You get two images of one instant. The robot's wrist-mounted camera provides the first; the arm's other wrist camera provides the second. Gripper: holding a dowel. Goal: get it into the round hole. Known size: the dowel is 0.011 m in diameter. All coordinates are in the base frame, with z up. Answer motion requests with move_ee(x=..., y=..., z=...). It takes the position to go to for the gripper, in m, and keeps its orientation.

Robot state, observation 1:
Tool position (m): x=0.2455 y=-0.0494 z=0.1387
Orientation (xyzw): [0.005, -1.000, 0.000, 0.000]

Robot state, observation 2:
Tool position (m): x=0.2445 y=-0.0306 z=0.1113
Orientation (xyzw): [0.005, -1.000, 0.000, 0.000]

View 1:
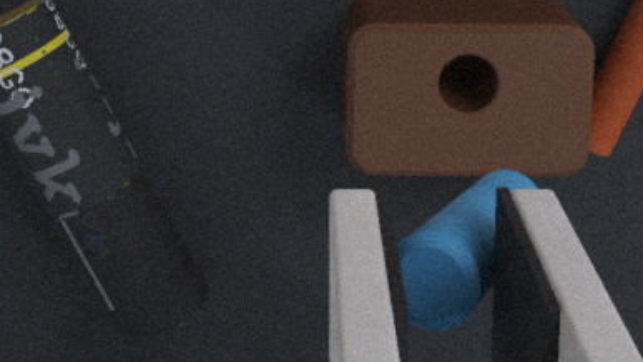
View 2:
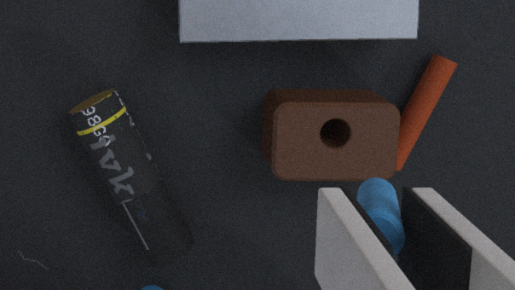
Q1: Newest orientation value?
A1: [0.005, -1.000, 0.000, 0.000]
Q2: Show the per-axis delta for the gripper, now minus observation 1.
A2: x=-0.0010 y=0.0188 z=-0.0274
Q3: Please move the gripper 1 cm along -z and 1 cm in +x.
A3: move_ee(x=0.2545, y=-0.0306, z=0.1013)
